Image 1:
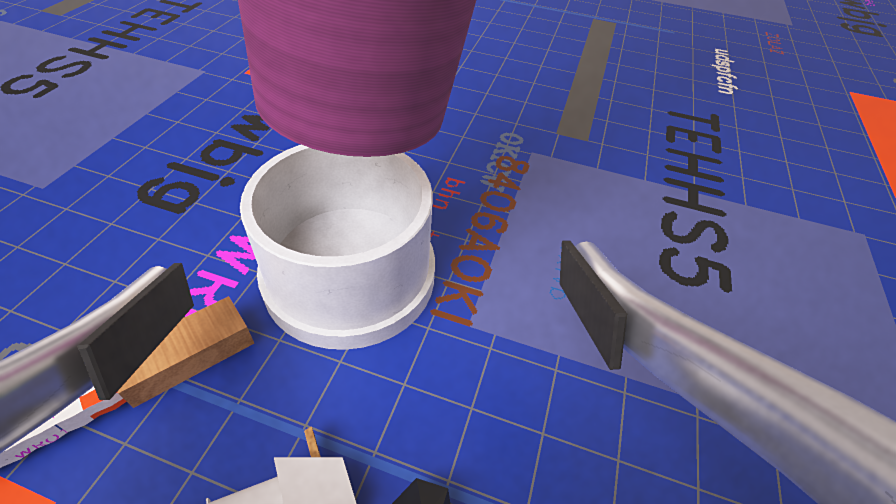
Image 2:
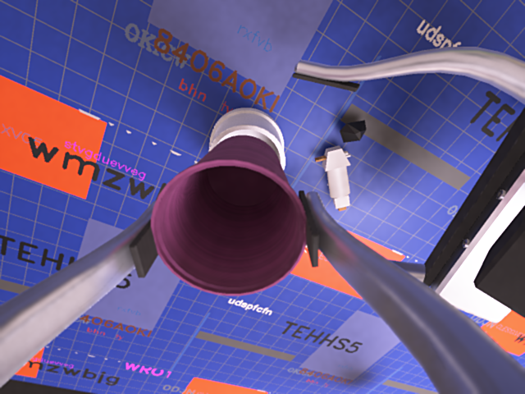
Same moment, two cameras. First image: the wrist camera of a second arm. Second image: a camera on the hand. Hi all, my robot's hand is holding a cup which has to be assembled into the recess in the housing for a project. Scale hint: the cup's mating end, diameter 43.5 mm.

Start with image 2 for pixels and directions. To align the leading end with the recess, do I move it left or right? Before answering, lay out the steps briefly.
Leading end at [243, 172], recess at [246, 163]
Gap along the axis ≈ 26.9 mm
Pushed straight in, it lands at [244, 154]
Its miss has a component of 2.4 px left
Scale that way ≈ 1.51 px/mm
Offset = 2.4 / 1.51 = 1.6 mm
Answer: right
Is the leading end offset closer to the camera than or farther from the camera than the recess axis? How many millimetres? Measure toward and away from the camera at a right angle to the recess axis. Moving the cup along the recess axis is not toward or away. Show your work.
Image 2: leading end at [243, 172], recess at [246, 163]
Image 1: leading end at [352, 102], recess at [338, 193]
Let g be the gap along the axis, d the offset away from image 2's camera, and s the offset to the right in image 2
s ≈ -1.6 mm
In image 2 it looks 5.5 mm out along the axis: 0.41 g + 0.91 d + 0.01 s = 5.5
In image 1 it looks 20.7 mm out along the axis: 0.75 g + 0.09 d - 0.65 s = 20.7
Solving: g = 26.9 mm, d = -6.1 mm
Answer: 6.1 mm closer
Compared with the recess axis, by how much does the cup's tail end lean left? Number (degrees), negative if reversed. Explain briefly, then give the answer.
Leading end at [243, 172]
50 mm back along its center line: [235, 210]
If it were straight, that would be at [241, 224]
The difference has a component of 6.2 px left
At about 2.4 px/mm, that's 6.2 / 2.4 = 2.6 mm
Its tail end leans asin(2.6 / 50) = 3° that way, so its leading end points right
Answer: 3
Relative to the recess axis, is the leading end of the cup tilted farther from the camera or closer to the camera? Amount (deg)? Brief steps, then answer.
If it were straight, the cup would be seen about 26° from end-on
It's seen about 19° from end-on
Its tail end leans 26 - 19 = 7° closer to the camera, so its leading end points farther from the camera
Answer: 7° farther
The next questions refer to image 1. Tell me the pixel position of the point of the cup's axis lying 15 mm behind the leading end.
[356, 39]
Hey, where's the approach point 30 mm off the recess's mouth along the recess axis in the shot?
[324, 94]
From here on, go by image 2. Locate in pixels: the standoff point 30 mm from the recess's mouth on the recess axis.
[246, 184]
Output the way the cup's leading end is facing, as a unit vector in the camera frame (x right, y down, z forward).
[-0.03, -0.39, 0.92]
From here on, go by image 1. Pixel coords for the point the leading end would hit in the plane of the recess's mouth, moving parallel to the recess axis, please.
[360, 189]
